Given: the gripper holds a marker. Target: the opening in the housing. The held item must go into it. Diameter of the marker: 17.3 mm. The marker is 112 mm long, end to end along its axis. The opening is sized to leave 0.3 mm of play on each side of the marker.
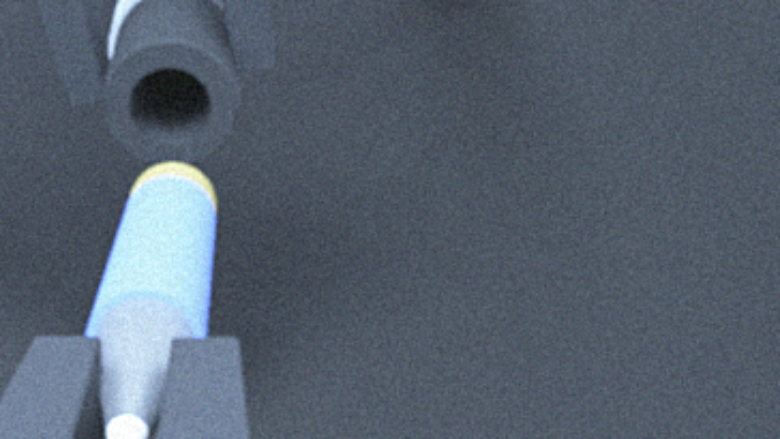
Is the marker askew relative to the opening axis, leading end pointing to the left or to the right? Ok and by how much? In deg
2° right
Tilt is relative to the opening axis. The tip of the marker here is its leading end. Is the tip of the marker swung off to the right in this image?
Yes.
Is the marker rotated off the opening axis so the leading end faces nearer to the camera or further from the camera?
further
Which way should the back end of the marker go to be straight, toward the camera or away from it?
Away from the camera, by 11°.
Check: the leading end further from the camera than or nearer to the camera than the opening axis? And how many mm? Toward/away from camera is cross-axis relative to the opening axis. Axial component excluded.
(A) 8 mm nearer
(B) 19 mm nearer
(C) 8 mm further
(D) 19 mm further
C
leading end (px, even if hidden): [173, 204]
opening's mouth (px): [170, 106]
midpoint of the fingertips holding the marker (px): [137, 389]
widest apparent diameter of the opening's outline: 82 px
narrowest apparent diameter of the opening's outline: 77 px
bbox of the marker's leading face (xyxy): [135, 166, 211, 240]
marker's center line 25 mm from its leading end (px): [165, 241]
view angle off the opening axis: 23°
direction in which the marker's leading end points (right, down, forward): [0.06, -0.38, 0.92]
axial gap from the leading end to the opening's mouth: 29 mm
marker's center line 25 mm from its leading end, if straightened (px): [167, 266]
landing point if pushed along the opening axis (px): [179, 142]
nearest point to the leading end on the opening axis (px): [163, 165]
